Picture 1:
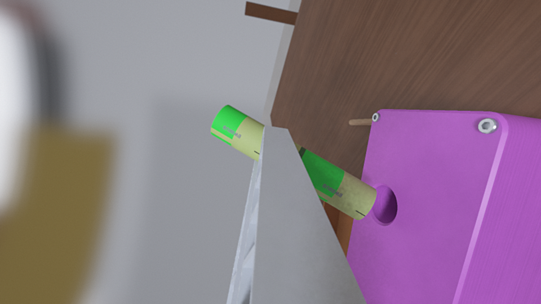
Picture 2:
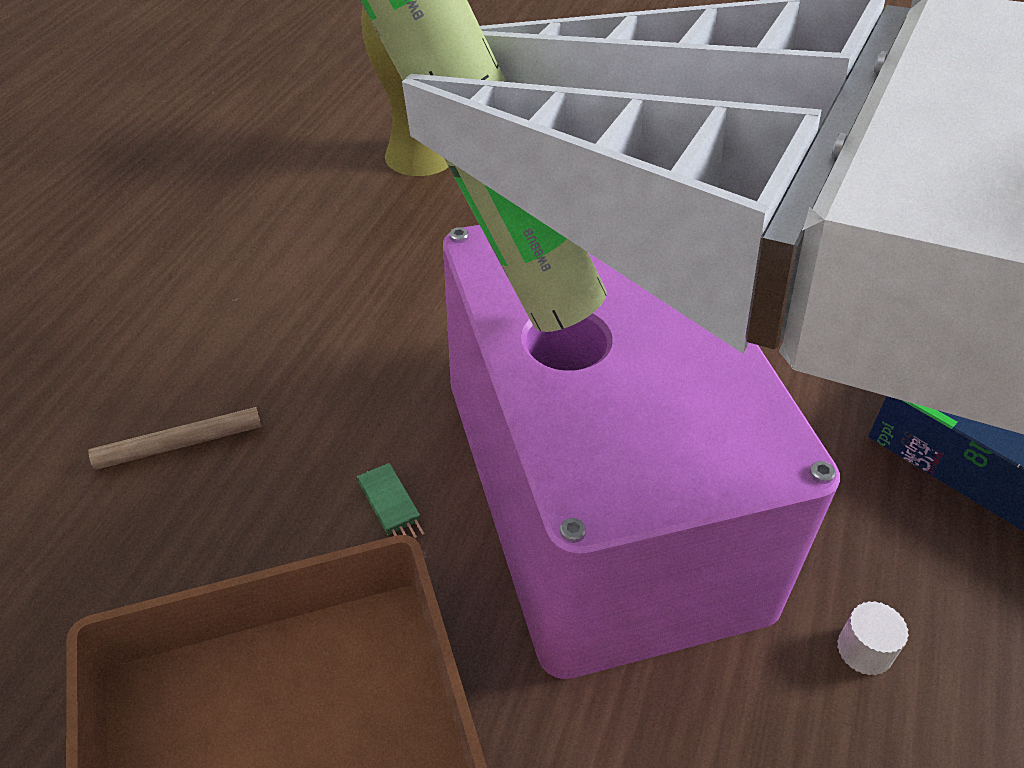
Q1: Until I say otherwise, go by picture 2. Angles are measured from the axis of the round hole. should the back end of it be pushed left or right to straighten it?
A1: right

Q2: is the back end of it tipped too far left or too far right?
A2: left

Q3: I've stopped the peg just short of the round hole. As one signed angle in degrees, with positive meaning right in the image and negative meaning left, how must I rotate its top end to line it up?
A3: 28°

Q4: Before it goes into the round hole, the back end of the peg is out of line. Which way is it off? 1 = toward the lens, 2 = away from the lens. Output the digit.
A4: 2

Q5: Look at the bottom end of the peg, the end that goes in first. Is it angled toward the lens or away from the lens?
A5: toward
